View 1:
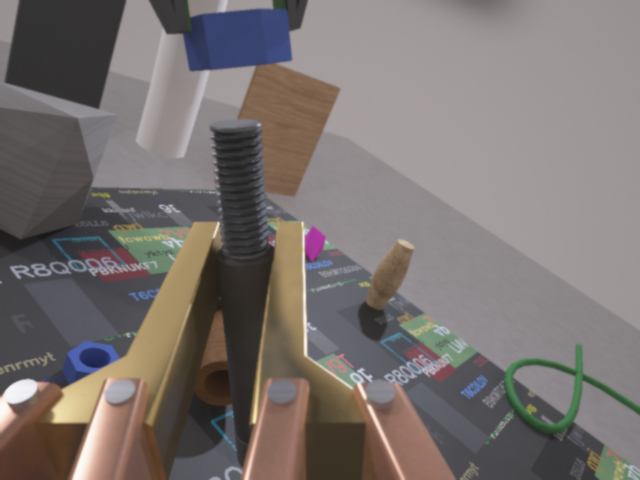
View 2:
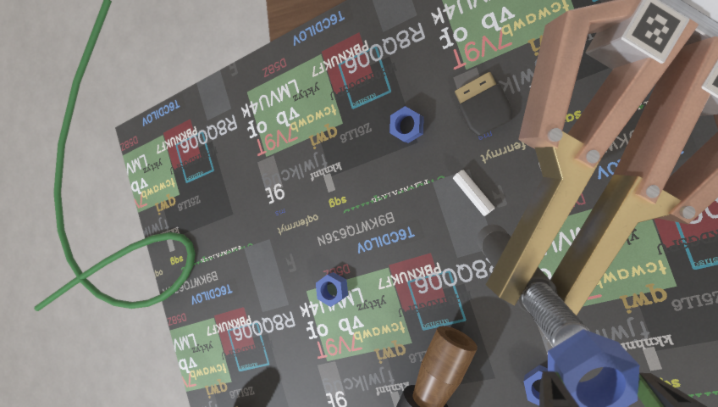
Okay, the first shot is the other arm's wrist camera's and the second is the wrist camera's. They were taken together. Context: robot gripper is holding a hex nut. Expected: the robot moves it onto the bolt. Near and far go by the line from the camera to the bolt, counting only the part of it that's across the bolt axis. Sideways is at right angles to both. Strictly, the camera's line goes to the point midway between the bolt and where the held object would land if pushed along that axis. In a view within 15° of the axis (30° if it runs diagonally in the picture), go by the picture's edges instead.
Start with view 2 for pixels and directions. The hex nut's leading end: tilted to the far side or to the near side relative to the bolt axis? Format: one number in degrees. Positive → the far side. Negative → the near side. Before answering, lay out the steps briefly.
Leading end at (582, 362)
10 mm back along its center line: (600, 387)
If it were straight, that would be at (598, 385)
The difference has a component of 2.9 px to the far side
At about 3.42 px/mm, that's 2.9 / 3.42 = 0.8 mm
Its rear end leans asin(0.8 / 10) = 5° that way, so its leading end points to the near side
Answer: -5
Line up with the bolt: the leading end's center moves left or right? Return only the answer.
right
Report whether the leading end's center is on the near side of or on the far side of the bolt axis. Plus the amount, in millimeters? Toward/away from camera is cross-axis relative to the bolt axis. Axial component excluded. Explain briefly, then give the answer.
View 2: leading end at (582, 362), bolt at (572, 340)
View 1: leading end at (241, 66), bolt at (235, 123)
Let g be the gap along the axis, d the offset away from view 2's camera, and s the offset to the right in view 2
s ≈ -1.7 mm
In view 2 it looks 5.8 mm out along the axis: 0.6 g + 0.8 d + 0.01 s = 5.8
In view 1 it looks 11.9 mm out along the axis: 0.99 g + 0.09 d - 0.14 s = 11.9
Solving: g = 11.9 mm, d = -1.7 mm
Answer: near side, 1.7 mm
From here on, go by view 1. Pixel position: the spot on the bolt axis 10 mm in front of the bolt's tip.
(231, 76)
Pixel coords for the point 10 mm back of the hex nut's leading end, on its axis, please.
(234, 15)
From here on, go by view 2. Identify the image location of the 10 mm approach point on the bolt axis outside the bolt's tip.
(587, 359)
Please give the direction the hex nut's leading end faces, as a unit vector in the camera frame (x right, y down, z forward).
[-0.02, -0.31, 0.95]
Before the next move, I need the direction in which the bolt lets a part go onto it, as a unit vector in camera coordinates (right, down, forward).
[0.03, -0.24, 0.97]
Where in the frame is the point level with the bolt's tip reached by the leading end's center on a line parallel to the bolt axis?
(564, 340)
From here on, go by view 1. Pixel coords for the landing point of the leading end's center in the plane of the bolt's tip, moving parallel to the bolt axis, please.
(245, 122)
